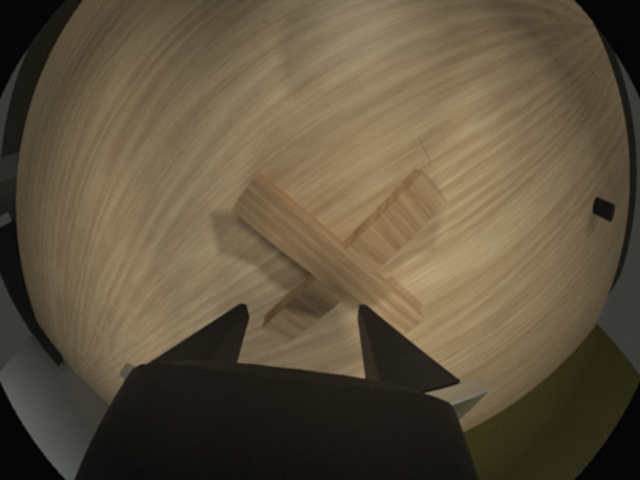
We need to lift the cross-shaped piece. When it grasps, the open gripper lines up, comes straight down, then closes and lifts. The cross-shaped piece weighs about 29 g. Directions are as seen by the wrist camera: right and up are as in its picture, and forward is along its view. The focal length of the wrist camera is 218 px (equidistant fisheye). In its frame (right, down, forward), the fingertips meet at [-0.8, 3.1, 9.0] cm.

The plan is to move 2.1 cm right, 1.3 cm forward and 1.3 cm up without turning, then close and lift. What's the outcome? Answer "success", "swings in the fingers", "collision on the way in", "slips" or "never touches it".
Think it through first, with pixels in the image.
Open fingertips: [296, 279] and [394, 276]
Their height above the table: 1.3 cm
Way in: clear.
Between the pads: nothing. They close 0.2 cm short of it.
Answer: never touches it
